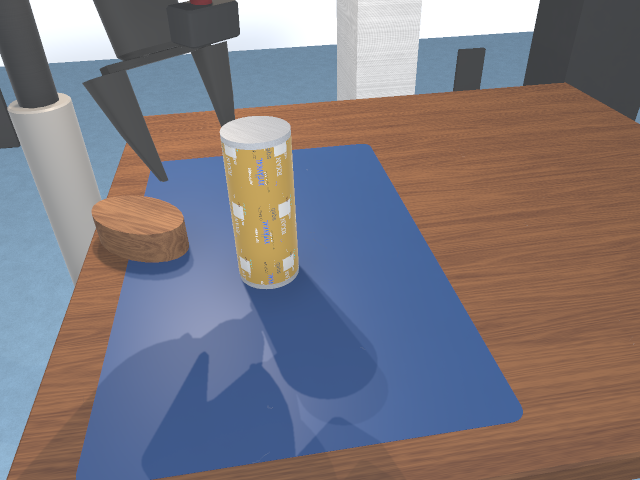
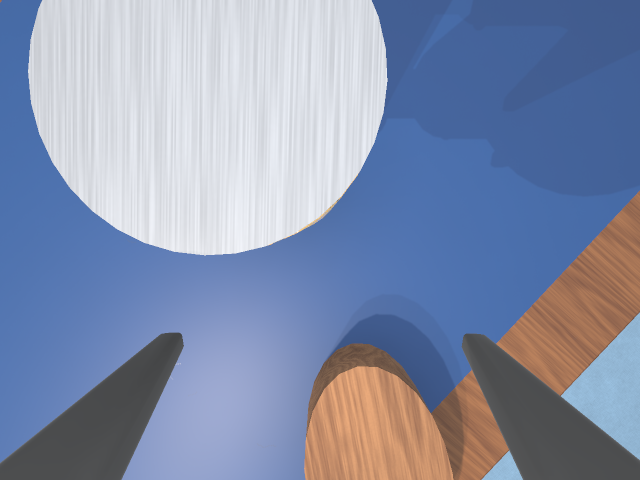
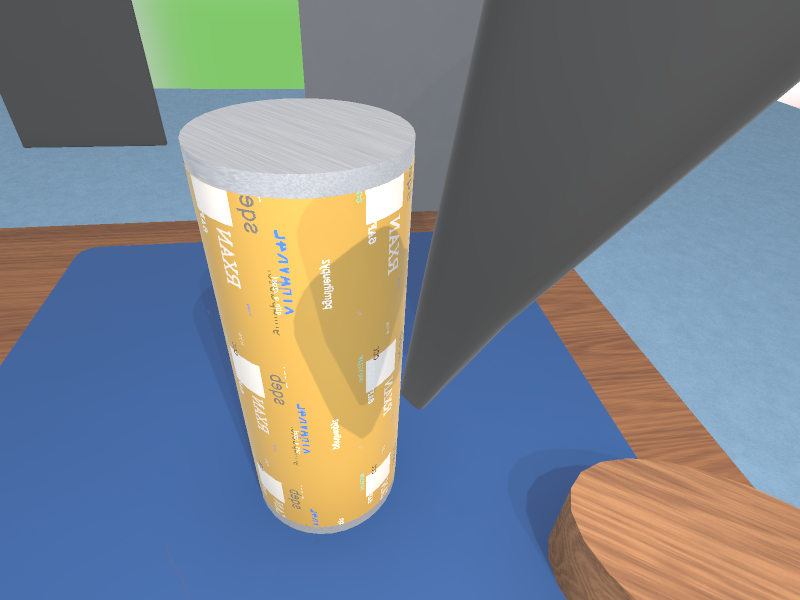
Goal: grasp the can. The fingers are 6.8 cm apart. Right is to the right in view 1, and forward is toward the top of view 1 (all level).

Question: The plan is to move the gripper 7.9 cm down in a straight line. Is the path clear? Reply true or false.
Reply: false
